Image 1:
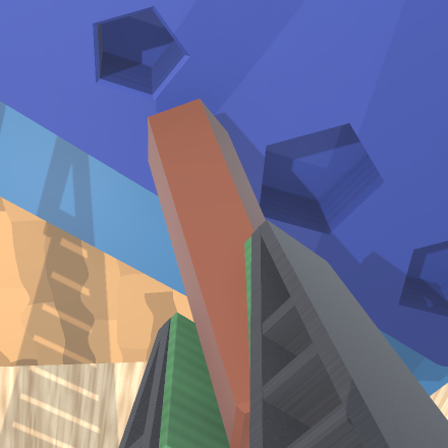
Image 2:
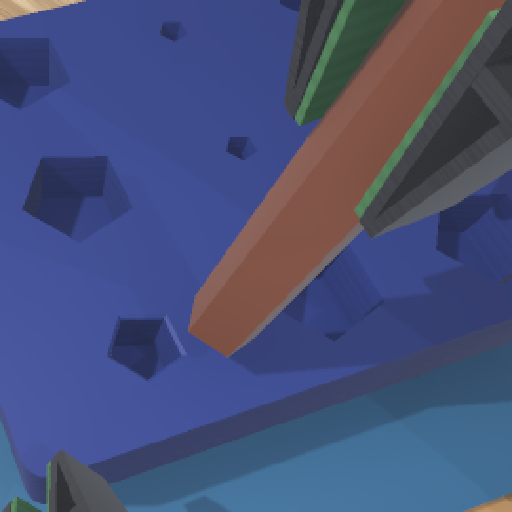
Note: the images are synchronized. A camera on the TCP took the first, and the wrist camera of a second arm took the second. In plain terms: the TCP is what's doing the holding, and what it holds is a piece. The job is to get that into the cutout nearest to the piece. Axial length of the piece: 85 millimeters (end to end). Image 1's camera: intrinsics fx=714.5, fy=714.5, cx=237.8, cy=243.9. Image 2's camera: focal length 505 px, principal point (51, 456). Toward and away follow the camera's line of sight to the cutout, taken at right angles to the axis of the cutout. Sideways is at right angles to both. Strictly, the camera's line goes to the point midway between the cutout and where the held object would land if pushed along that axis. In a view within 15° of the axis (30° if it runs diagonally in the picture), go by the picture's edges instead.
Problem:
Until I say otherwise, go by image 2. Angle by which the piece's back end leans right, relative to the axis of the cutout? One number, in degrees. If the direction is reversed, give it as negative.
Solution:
+7
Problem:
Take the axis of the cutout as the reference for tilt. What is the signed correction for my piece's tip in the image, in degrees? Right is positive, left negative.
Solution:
7°
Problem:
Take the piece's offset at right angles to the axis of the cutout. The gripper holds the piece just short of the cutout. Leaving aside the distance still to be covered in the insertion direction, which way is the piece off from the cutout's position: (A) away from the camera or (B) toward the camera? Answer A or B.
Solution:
A
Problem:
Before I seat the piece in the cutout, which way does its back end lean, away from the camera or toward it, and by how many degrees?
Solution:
Away from the camera, by 9 degrees.
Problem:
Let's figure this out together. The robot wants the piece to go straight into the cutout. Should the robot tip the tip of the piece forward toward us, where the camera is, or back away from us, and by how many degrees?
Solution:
Back away from us, 9 degrees.
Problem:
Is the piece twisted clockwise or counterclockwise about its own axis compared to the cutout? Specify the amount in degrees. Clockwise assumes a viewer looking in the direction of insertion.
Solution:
Counterclockwise, 1°
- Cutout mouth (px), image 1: (137, 55)
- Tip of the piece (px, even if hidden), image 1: (183, 133)
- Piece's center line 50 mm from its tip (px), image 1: (234, 276)
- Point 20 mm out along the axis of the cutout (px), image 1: (137, 91)
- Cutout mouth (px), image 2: (145, 343)
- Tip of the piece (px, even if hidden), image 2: (218, 326)
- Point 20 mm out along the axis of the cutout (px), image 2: (159, 307)
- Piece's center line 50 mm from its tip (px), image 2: (342, 180)
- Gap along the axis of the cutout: 10.1 mm
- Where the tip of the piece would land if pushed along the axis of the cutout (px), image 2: (207, 343)
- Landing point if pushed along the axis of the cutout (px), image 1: (181, 114)
